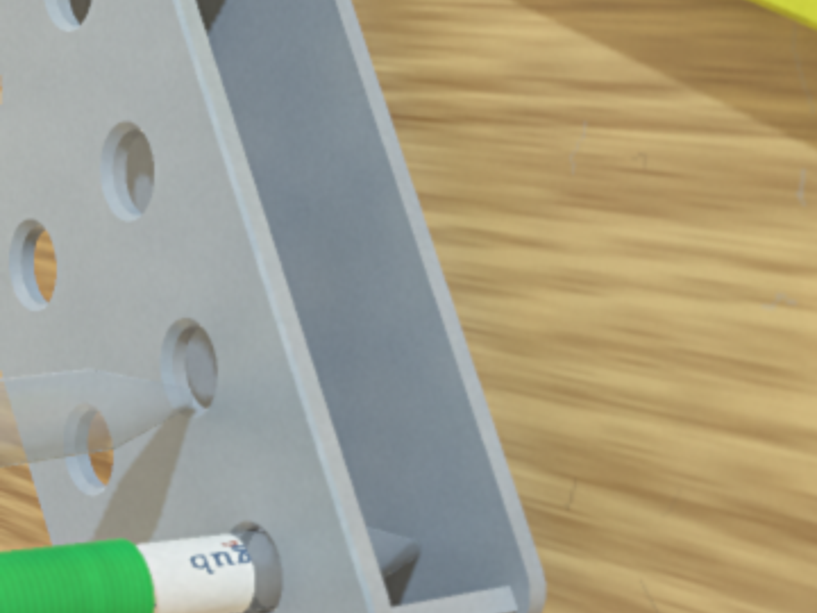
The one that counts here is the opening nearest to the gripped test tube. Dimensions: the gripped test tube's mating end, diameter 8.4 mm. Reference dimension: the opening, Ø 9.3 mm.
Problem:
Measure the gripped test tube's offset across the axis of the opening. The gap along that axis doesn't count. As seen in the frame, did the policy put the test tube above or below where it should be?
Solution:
Below

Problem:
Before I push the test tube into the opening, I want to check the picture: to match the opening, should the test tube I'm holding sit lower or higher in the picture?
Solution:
higher

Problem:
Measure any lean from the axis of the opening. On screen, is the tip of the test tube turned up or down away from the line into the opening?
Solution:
up
